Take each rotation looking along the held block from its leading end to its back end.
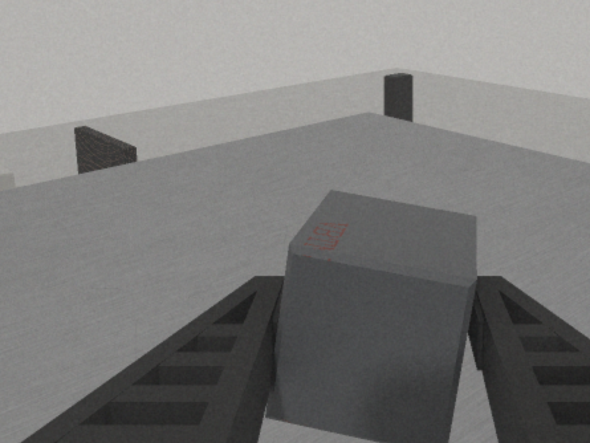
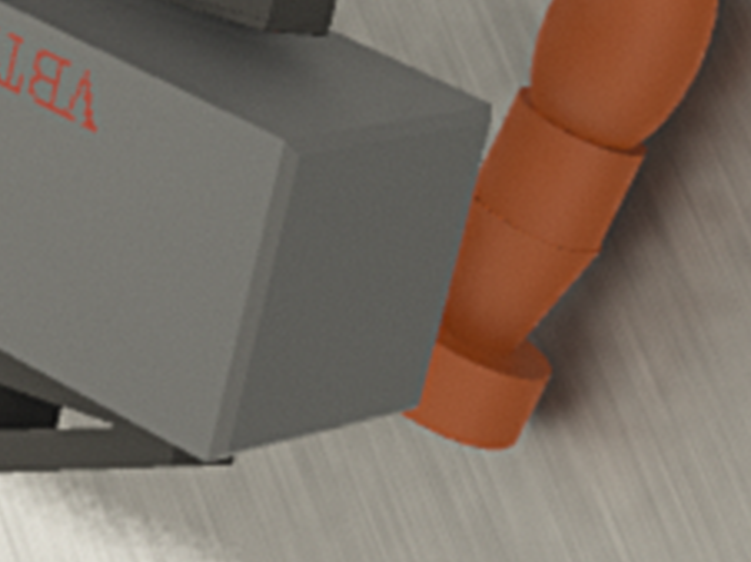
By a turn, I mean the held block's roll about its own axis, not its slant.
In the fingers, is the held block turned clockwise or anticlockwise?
Anticlockwise
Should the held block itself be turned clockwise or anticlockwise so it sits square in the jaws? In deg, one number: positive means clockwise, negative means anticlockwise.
9
